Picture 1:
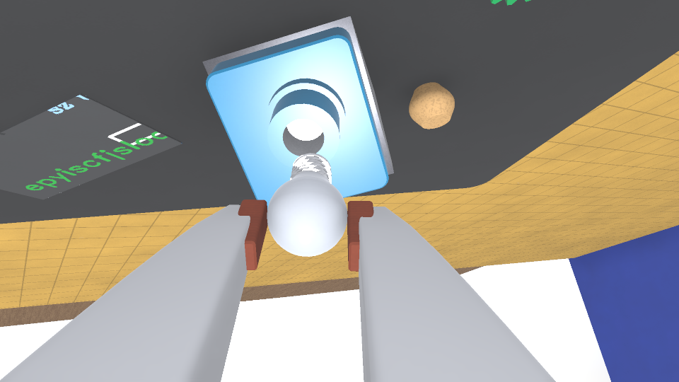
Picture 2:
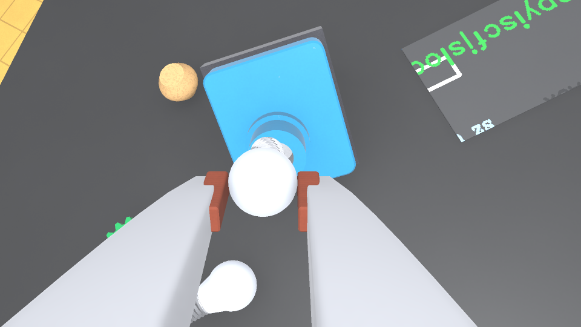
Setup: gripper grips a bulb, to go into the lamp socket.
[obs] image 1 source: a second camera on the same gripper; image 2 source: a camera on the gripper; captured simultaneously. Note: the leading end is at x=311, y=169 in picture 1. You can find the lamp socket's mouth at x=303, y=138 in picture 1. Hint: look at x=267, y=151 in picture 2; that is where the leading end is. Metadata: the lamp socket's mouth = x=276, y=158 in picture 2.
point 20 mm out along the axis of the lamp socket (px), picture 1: x=299, y=168
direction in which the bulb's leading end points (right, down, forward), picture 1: [0.00, -0.51, 0.86]
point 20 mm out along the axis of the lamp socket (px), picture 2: x=274, y=180
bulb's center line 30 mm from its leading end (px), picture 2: x=261, y=189
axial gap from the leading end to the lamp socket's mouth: 9.3 mm
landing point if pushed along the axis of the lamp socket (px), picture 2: x=268, y=143
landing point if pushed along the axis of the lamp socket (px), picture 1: x=313, y=156
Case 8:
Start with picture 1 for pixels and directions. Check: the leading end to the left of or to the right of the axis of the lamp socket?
right
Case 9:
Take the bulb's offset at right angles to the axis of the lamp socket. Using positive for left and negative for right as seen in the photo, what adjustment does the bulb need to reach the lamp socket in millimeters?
+3.6 mm
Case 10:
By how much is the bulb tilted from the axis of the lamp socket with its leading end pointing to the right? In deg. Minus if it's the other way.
0
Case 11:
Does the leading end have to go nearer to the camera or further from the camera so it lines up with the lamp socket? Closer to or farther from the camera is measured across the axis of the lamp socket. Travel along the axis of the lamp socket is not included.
nearer
